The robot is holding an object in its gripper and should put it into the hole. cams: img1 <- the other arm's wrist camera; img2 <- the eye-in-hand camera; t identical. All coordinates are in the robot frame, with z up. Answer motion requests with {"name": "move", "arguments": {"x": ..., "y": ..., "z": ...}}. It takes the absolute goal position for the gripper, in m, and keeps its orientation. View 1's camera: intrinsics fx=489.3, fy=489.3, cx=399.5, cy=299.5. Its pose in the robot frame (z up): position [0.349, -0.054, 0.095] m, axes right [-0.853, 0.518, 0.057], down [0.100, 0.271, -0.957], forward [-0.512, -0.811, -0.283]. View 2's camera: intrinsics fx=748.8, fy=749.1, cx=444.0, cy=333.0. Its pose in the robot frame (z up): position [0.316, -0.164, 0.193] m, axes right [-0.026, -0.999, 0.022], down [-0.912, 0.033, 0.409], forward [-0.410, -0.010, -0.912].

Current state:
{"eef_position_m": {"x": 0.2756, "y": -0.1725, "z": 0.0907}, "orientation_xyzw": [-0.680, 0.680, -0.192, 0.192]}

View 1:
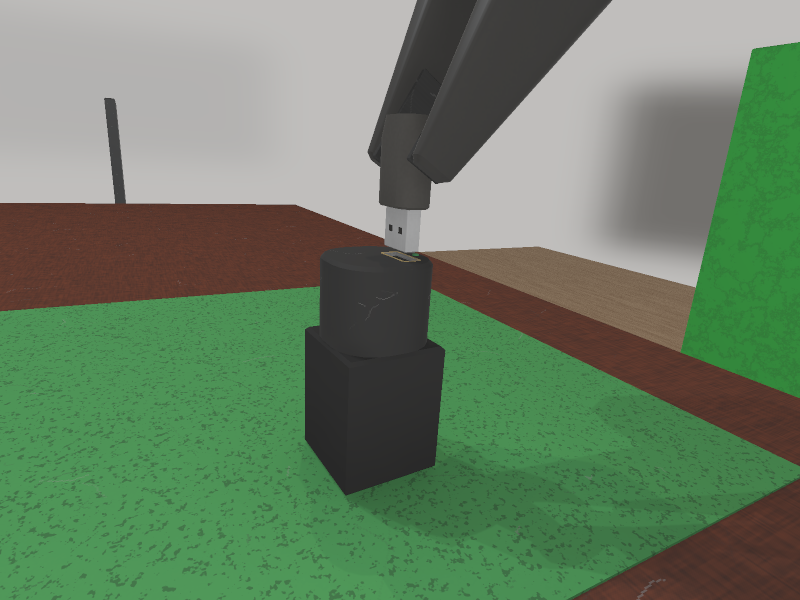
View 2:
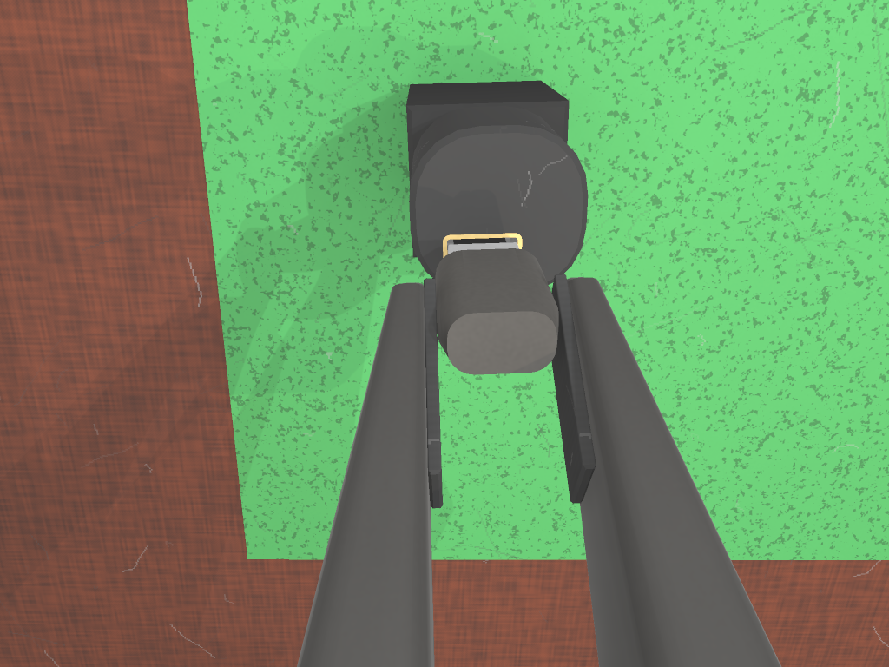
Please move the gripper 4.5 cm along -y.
{"name": "move", "arguments": {"x": 0.2756, "y": -0.2175, "z": 0.0907}}
